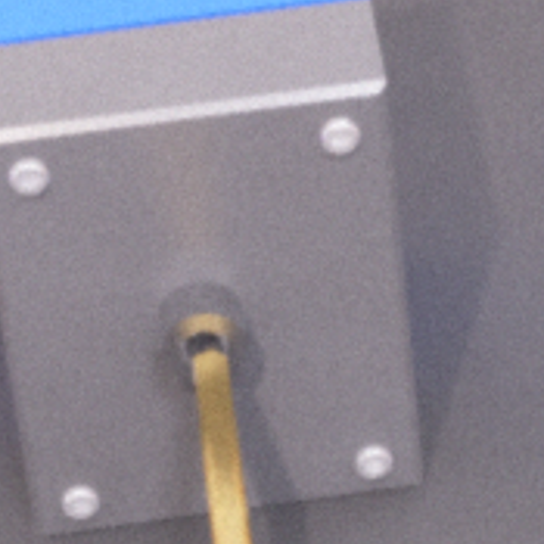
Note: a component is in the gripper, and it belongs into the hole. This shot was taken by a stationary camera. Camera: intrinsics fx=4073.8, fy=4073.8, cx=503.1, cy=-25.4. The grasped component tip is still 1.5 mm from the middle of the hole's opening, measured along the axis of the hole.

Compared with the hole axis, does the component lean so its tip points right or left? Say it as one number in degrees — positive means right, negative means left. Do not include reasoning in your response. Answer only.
0

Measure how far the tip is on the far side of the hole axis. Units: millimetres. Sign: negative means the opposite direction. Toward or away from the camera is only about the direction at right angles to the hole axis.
0.9

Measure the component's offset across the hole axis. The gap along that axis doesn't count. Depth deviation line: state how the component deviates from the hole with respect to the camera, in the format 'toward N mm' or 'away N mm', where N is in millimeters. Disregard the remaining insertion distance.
away 0.9 mm

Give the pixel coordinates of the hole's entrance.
(204, 348)

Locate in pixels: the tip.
(209, 363)

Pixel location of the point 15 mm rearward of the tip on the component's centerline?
(221, 453)

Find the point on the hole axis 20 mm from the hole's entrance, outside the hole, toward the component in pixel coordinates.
(219, 469)

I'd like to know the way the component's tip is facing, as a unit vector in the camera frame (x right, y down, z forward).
[-0.14, -0.55, 0.82]

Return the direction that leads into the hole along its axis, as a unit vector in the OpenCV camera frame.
[-0.14, -0.55, 0.82]

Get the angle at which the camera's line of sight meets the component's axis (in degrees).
39

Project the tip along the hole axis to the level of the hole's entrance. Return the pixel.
(208, 354)

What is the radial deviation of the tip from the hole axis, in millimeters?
0.9
